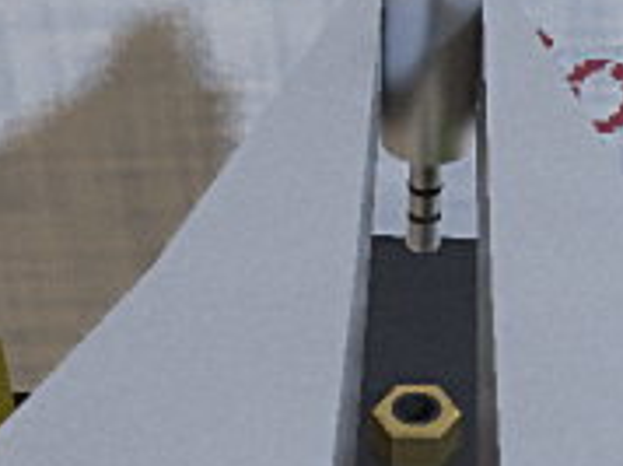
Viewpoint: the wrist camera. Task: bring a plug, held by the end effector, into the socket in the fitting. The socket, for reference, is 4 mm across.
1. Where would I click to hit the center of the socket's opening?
(416, 408)

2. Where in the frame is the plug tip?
(422, 246)

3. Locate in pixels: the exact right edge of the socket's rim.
(434, 409)

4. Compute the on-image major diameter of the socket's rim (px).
36

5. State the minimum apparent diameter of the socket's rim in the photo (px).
24

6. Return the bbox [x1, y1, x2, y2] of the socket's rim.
[398, 396, 434, 420]

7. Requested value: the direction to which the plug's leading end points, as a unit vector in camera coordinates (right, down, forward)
[-0.06, 0.85, 0.53]

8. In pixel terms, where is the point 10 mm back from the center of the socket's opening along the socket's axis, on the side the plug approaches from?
(418, 338)

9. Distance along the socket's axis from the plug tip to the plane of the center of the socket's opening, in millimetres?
20.4 mm

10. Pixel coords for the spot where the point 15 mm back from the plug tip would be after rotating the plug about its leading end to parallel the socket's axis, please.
(426, 128)

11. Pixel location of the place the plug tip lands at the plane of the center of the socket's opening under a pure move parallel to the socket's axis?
(417, 393)

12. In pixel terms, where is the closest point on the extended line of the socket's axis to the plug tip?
(421, 261)

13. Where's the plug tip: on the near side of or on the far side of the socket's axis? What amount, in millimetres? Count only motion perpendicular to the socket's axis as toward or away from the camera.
2.7 mm to the far side

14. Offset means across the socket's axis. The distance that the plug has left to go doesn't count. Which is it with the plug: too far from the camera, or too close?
Too far from the camera, 2.7 mm.

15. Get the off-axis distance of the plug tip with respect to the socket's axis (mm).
2.7
